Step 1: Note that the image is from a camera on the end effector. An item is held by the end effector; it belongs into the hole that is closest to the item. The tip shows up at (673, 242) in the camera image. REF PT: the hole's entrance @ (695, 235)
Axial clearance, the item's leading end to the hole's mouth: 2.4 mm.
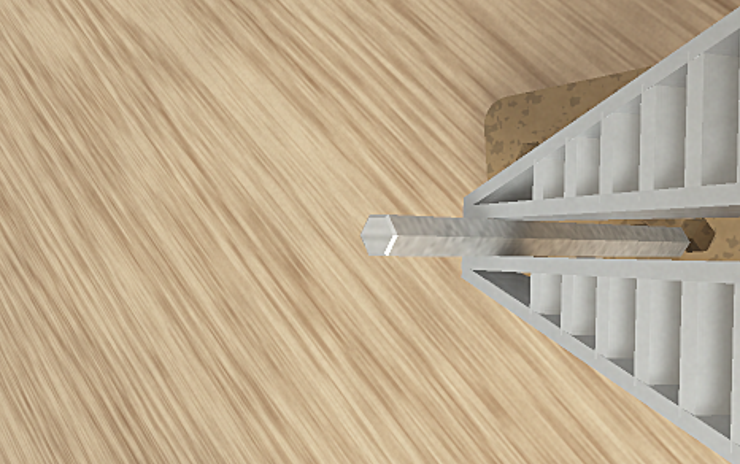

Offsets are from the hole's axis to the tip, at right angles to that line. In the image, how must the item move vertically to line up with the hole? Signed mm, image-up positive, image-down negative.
+1 mm
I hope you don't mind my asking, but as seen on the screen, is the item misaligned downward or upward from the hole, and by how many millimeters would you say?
Downward, 1 mm
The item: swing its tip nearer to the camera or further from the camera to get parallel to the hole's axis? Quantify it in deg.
1° further
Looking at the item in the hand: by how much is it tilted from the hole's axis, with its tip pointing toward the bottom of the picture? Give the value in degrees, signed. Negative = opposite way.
-1
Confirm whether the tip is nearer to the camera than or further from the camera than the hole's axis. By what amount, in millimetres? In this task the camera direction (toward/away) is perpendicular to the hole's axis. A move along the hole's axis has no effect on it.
3 mm further
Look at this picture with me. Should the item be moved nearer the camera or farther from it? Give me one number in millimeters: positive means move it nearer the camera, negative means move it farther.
+3 mm
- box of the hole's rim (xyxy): [676, 218, 714, 252]
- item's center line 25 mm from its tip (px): (599, 240)
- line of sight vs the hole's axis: 22°
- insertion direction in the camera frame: [0.75, 0.03, 0.66]
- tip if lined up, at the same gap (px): (689, 234)
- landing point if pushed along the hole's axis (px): (679, 242)
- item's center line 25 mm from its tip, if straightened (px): (603, 237)
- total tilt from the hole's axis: 2°
